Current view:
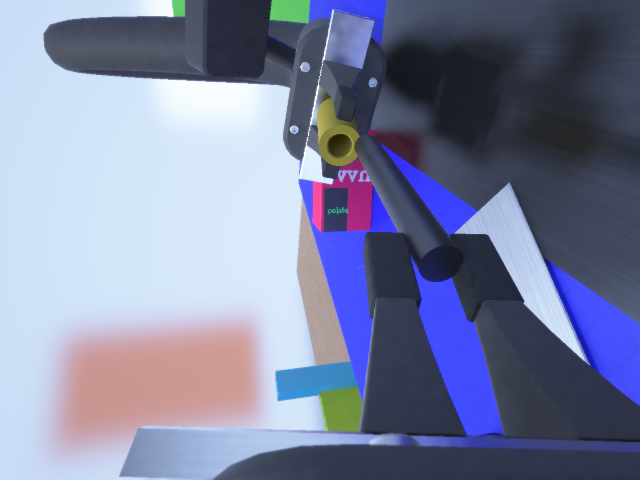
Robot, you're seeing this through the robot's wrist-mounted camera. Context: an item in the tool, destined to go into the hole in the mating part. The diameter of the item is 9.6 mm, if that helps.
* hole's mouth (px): (340, 146)
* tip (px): (366, 145)
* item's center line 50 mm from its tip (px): (401, 202)
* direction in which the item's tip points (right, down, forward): [-0.09, -0.54, 0.84]
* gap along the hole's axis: 12.0 mm
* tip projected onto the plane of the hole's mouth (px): (362, 135)
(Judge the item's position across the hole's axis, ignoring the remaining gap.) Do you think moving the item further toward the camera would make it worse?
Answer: Yes
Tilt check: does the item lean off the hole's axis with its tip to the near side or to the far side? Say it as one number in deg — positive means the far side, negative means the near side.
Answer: 3
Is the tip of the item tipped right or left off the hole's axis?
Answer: left
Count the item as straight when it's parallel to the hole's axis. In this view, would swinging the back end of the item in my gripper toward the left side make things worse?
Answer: No
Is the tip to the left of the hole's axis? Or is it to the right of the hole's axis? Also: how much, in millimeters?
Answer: right, 10.4 mm
